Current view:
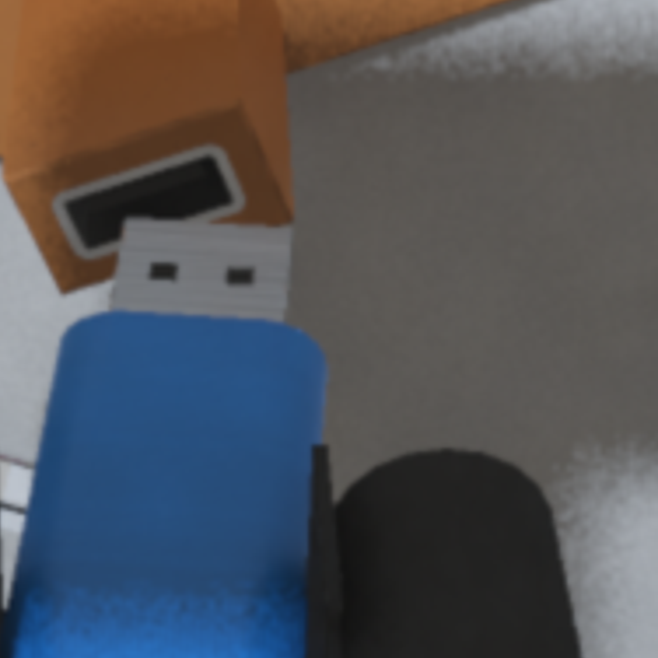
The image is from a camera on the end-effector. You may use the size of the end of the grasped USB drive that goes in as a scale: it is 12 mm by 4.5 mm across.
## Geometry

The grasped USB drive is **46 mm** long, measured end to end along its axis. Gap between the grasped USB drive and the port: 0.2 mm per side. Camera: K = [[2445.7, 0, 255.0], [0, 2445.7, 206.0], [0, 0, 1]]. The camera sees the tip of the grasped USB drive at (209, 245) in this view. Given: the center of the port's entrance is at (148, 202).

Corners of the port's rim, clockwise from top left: (61, 202), (213, 152), (235, 202), (86, 250)
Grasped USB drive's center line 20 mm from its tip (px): (181, 445)
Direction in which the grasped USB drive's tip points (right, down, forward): [0.08, -0.64, 0.77]
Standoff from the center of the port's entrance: 12.0 mm
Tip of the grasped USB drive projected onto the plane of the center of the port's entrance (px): (208, 155)
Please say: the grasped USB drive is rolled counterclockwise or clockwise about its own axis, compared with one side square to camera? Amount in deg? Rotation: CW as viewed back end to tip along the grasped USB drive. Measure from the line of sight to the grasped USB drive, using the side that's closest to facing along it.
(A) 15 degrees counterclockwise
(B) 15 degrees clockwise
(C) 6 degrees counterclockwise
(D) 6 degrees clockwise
C
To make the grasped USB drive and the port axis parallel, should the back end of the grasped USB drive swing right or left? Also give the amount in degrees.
5 degrees right
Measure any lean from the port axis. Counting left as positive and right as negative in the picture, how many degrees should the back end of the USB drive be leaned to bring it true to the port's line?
-5°
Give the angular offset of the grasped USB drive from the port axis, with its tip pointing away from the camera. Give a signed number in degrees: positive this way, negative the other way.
-7
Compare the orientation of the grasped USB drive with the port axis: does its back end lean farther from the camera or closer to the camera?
Farther
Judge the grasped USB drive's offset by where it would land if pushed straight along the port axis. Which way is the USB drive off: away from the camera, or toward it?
toward
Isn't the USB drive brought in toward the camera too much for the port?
Yes
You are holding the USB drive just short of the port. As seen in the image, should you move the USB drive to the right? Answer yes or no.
No
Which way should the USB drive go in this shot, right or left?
It should go left.
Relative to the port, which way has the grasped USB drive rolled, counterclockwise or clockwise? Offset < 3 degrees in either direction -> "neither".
Clockwise
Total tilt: 8 degrees
